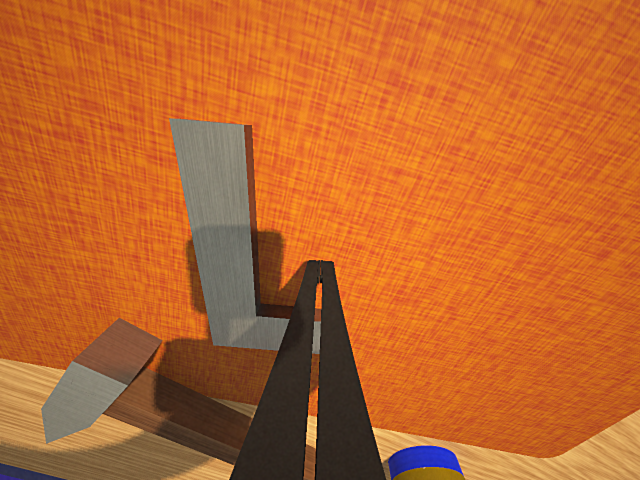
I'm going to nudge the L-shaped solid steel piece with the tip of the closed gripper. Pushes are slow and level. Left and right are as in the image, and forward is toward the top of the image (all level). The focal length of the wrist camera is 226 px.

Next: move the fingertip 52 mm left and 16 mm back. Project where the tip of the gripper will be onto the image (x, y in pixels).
(227, 285)

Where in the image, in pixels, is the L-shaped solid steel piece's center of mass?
(247, 278)

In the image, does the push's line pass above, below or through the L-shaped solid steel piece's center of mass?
Through it

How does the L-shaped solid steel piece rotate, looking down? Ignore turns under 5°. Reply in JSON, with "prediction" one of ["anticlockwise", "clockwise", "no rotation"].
{"prediction": "no rotation"}
